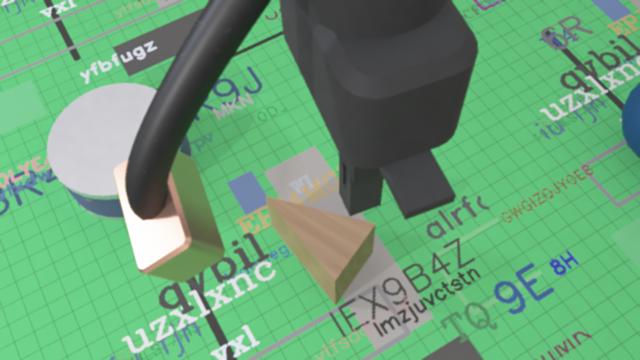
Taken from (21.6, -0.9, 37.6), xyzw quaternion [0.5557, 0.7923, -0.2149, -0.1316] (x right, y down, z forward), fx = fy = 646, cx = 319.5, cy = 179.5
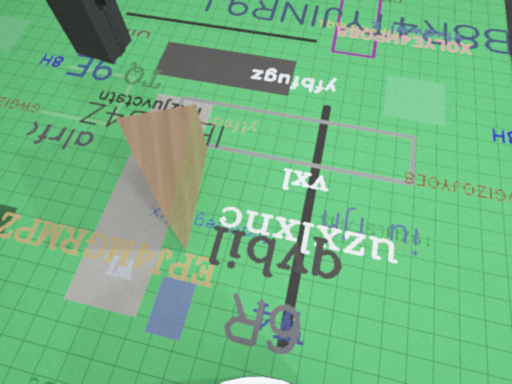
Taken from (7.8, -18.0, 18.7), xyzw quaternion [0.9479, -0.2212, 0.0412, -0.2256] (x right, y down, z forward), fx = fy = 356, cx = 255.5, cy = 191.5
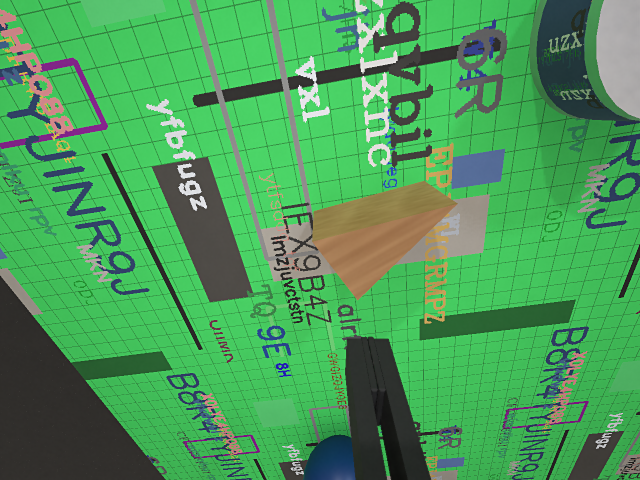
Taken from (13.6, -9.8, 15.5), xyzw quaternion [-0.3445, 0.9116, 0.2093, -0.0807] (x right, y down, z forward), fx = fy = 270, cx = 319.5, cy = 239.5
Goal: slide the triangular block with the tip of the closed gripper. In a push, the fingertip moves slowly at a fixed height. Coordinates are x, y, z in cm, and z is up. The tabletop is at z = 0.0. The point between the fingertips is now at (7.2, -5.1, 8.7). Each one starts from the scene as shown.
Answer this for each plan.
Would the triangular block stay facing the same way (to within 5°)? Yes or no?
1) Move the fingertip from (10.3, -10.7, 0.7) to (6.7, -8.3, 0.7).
No
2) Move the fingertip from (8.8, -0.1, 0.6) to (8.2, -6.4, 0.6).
No
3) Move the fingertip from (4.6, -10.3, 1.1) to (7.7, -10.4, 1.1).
No
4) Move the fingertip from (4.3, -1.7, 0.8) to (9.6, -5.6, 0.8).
No
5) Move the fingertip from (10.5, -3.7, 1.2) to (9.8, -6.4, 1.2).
No
